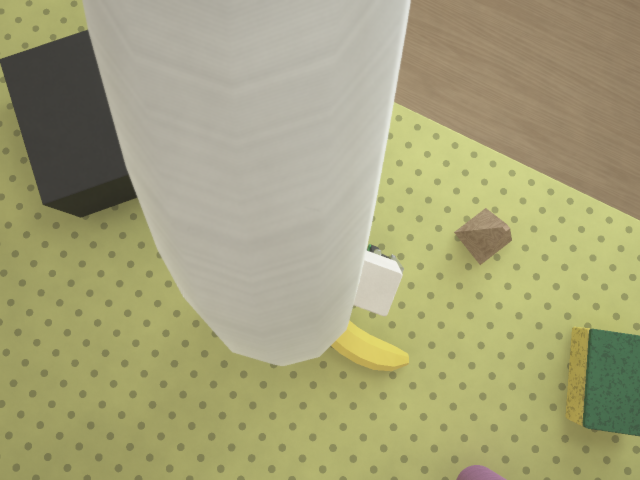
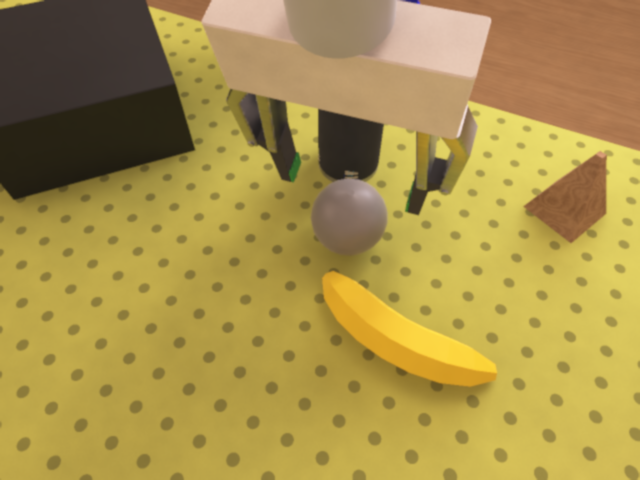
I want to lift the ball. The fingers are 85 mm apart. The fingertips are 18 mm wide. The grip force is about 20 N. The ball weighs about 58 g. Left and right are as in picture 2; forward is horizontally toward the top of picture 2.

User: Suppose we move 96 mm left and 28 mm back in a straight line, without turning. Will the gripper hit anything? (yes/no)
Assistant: yes
